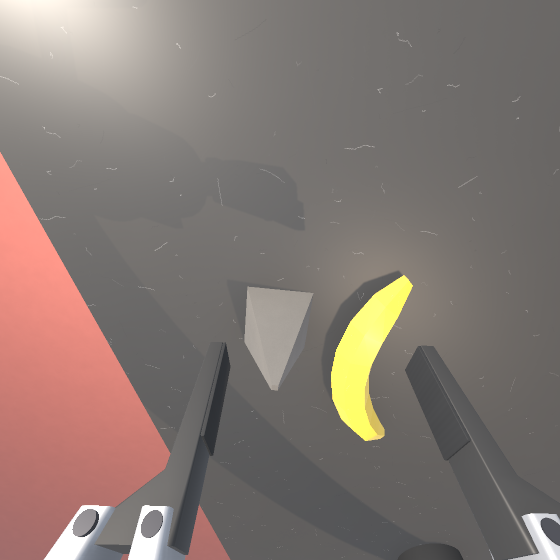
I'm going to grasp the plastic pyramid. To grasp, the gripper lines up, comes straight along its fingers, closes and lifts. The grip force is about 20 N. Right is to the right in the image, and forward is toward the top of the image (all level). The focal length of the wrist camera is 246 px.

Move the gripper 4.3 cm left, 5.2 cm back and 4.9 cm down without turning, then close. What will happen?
It's held firmly, and lifts cleanly.
